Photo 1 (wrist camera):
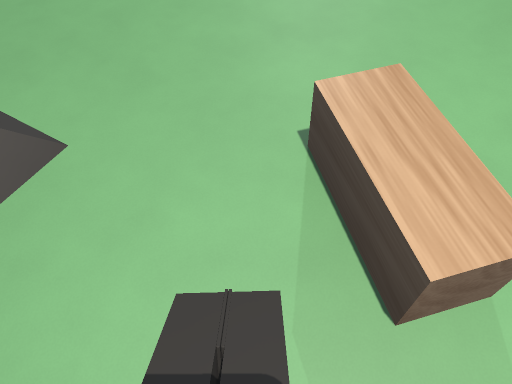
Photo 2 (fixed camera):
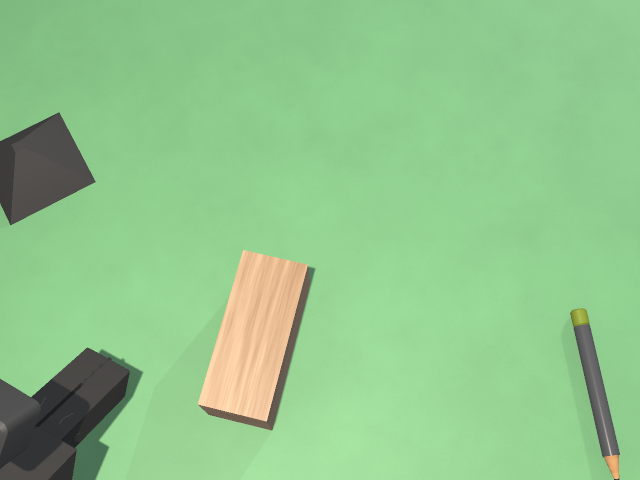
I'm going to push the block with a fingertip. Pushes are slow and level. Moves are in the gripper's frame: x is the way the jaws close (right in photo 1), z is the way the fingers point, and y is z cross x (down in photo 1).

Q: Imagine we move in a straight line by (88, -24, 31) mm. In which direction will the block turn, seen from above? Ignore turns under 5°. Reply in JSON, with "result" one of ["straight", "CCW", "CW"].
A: {"result": "CCW"}

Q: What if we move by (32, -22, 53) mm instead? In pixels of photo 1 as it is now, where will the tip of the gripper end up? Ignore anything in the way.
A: (318, 186)
